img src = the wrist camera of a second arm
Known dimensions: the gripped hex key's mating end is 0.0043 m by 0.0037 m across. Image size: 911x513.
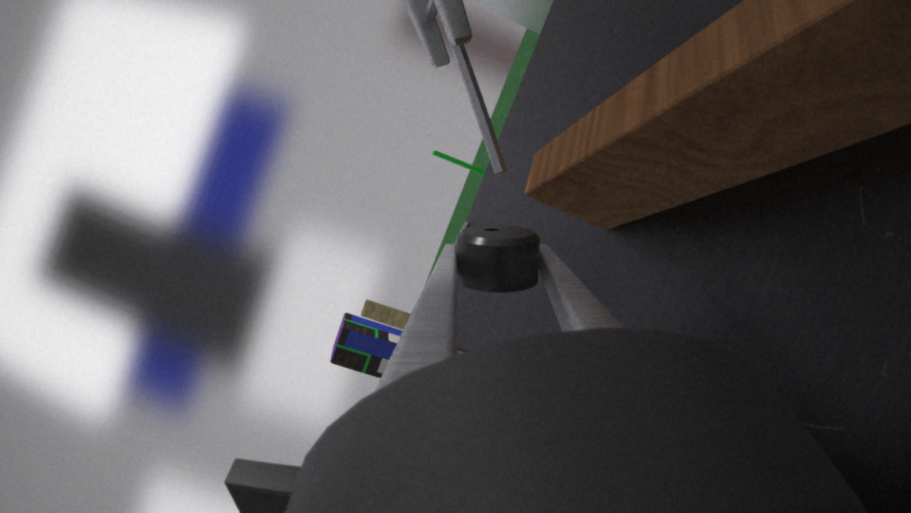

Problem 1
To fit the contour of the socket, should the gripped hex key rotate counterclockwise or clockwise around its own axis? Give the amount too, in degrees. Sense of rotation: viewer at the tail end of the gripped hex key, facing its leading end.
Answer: Unclear from this view: somewhere between 30° clockwise and 5° counterclockwise. I'd look again from closer, or from another side.
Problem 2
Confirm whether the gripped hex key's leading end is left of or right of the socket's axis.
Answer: right
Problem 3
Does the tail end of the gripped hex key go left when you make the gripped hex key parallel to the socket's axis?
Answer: no
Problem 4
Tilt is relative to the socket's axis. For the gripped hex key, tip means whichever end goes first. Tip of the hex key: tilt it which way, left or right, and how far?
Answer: 19° to the left
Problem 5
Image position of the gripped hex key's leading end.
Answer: [501, 172]
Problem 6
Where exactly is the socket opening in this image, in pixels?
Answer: [491, 229]
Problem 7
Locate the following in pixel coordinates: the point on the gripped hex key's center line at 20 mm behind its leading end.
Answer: [481, 113]
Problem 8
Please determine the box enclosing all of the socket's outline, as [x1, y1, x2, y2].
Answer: [484, 228, 498, 231]
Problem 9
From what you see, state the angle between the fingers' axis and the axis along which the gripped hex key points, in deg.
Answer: 0
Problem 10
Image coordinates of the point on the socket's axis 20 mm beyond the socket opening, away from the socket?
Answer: [492, 167]
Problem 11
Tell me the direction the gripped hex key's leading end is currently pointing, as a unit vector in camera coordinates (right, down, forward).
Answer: [0.32, 0.92, 0.22]
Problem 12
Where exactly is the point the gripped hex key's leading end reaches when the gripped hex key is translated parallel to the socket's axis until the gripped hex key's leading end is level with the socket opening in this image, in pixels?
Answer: [500, 229]
